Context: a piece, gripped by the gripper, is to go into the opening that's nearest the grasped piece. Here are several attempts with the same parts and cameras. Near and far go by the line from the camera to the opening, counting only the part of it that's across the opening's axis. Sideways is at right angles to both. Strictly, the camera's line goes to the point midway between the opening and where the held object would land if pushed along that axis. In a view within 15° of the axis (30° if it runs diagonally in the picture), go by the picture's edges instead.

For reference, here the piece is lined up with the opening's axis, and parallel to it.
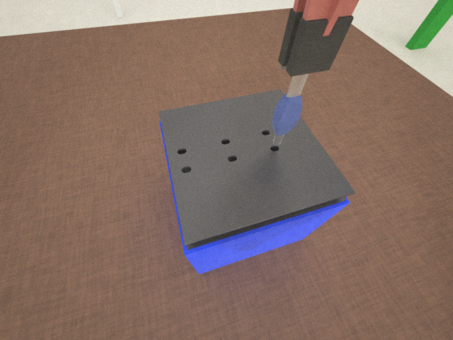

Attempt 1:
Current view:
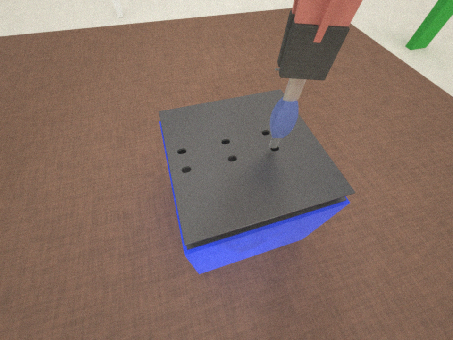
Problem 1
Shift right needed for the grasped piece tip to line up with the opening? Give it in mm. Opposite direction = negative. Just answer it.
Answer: 1.8

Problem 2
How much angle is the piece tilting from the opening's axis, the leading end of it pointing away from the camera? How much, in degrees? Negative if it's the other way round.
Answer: 1
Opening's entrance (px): (274,148)

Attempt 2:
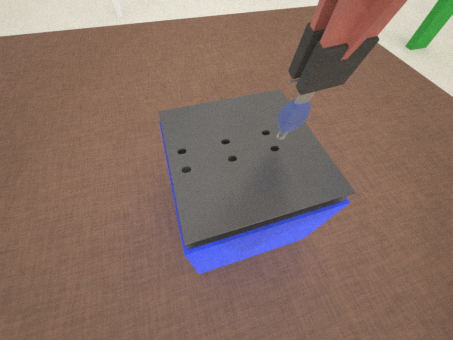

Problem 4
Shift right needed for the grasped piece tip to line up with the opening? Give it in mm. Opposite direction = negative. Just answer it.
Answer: -1.3

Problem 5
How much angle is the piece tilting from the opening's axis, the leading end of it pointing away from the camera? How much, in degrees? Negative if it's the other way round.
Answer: 14
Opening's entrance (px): (274,148)

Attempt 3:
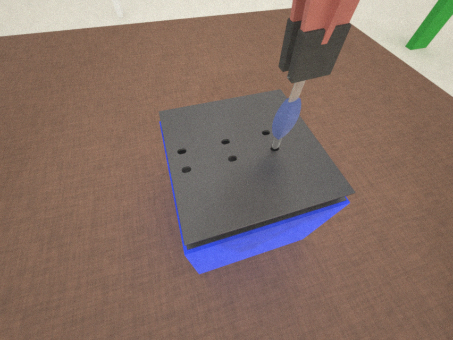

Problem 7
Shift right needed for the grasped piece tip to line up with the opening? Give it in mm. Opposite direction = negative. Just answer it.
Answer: 0.1

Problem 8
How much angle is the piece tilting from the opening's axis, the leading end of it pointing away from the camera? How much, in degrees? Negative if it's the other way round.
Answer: -2
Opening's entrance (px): (274,148)

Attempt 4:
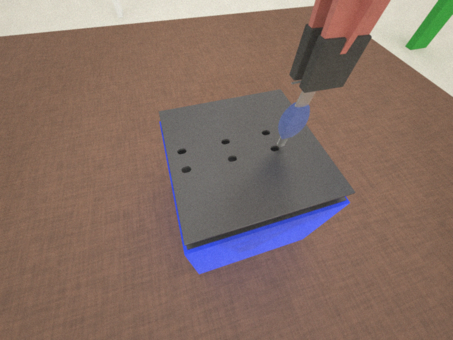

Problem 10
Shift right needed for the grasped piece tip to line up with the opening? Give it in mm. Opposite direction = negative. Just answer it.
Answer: -3.4

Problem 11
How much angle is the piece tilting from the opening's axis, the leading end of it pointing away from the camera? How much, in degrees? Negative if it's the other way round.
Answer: 7
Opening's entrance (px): (274,148)

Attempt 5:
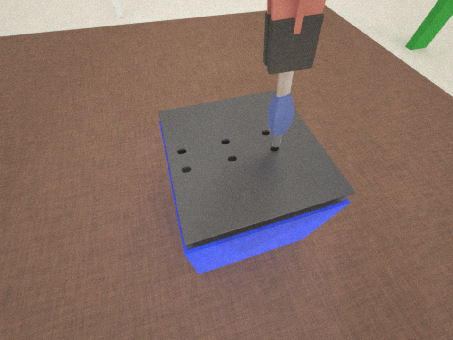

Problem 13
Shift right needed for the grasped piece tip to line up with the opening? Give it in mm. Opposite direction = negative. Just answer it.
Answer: -0.2

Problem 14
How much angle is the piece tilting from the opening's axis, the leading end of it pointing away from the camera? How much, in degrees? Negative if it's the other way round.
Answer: -2
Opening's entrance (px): (274,148)
